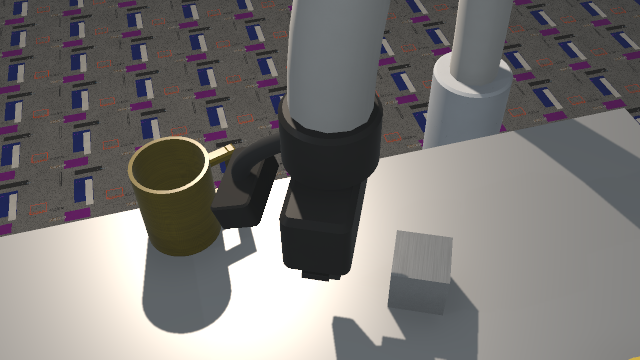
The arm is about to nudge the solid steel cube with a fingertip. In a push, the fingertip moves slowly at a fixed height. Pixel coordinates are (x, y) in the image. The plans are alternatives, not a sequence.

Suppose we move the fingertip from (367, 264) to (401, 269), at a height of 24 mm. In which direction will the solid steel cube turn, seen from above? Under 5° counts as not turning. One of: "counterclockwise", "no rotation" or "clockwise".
no rotation

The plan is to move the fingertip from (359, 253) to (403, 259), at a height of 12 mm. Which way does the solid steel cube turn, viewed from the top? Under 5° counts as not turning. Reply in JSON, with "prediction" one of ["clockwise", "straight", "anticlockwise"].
{"prediction": "clockwise"}

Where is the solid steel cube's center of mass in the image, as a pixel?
(419, 272)

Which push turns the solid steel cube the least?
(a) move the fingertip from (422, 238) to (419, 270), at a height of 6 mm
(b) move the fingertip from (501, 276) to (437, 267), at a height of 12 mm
(a)

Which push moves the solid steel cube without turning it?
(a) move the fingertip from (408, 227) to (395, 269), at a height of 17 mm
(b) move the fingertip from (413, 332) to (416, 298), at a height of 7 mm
(b)

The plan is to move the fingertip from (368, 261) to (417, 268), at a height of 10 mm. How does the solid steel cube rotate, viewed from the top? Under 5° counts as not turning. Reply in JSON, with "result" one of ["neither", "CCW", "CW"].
{"result": "CW"}
